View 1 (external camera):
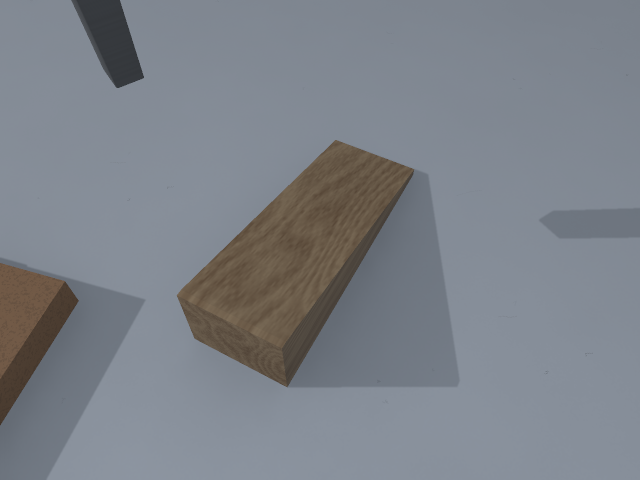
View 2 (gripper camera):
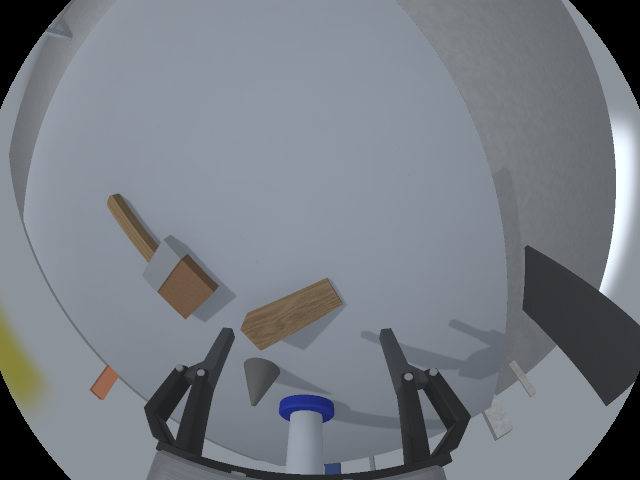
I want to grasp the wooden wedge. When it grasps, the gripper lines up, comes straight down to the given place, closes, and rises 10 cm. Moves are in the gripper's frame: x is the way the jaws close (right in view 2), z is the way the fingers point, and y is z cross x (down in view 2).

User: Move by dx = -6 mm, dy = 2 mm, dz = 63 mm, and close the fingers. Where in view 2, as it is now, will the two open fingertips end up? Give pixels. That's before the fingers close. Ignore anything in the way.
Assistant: (249, 287) and (357, 286)

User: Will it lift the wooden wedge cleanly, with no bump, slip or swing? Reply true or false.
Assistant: false

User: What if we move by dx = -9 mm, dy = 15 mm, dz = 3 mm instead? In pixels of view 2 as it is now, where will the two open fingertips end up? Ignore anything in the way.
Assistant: (228, 343) and (363, 346)

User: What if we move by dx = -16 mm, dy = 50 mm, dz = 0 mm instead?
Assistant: (231, 371) and (350, 376)
